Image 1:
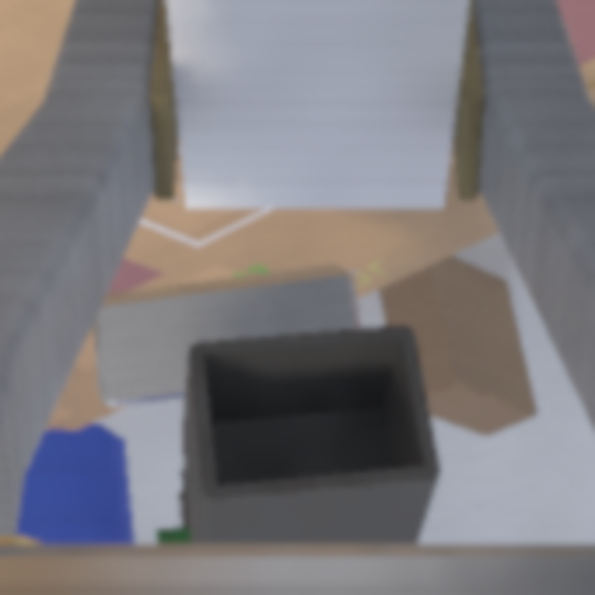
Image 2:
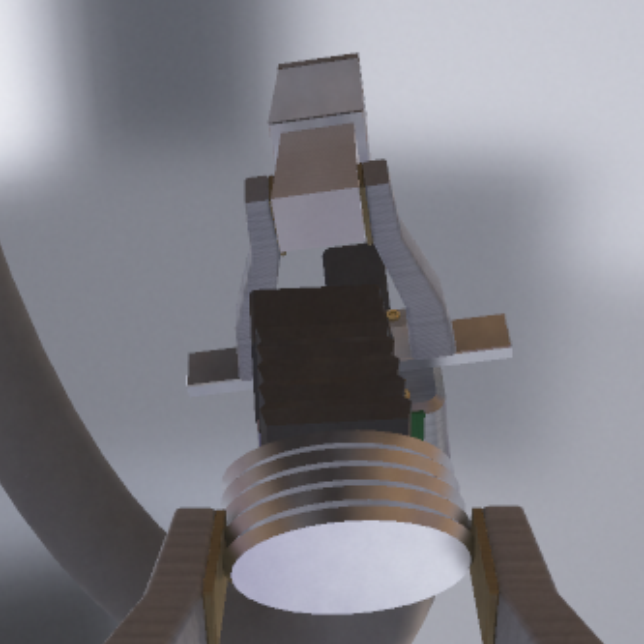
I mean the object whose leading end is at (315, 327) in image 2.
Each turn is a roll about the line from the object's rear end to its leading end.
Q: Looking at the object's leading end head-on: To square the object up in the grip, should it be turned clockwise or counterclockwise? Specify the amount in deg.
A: 0°

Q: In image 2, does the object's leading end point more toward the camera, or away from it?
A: away
